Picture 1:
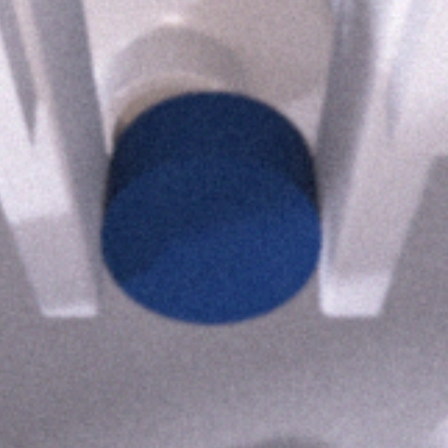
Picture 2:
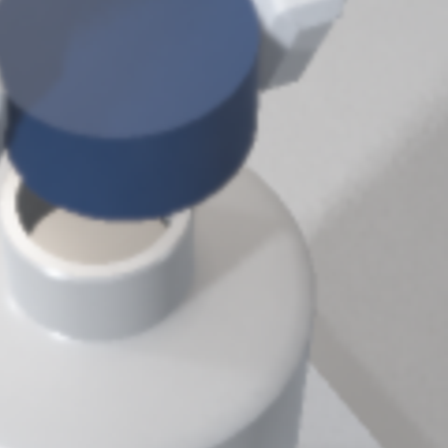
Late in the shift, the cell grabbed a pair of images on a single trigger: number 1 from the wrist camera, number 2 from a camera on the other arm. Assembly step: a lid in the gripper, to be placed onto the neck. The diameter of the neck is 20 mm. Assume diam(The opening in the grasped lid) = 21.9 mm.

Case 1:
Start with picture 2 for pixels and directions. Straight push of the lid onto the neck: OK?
Not yet. Shift the lid 3.7 mm left and 2.3 mm to the near side. Then guide it straight on.
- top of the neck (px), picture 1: (176, 141)
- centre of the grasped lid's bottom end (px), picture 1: (211, 176)
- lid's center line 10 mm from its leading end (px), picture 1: (211, 229)
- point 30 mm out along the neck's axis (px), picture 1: (179, 301)
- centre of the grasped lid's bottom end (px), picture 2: (129, 119)
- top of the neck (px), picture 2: (96, 198)
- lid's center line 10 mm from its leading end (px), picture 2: (123, 51)
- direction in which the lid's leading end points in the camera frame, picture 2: [0.04, 0.60, 0.80]
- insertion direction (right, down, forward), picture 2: [0.01, 0.62, 0.79]
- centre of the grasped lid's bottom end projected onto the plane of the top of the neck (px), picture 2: (131, 178)
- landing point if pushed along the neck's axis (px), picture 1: (208, 132)
